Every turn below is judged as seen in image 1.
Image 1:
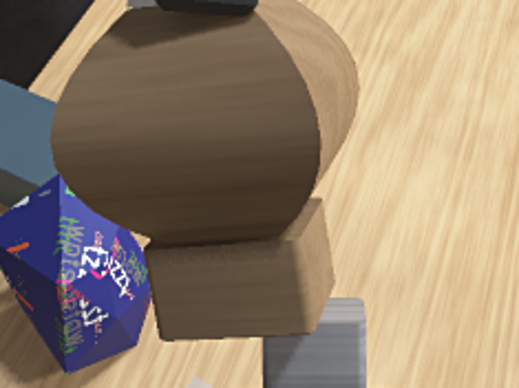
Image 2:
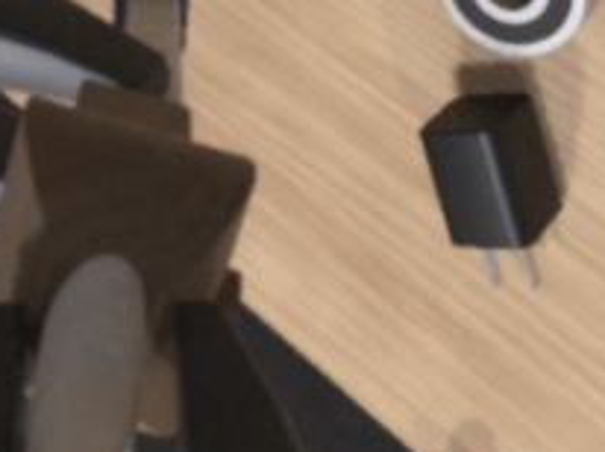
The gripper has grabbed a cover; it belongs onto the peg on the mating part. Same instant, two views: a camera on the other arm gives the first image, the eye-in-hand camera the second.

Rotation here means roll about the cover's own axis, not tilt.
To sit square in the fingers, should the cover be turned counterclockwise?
yes

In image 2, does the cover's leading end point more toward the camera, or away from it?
away
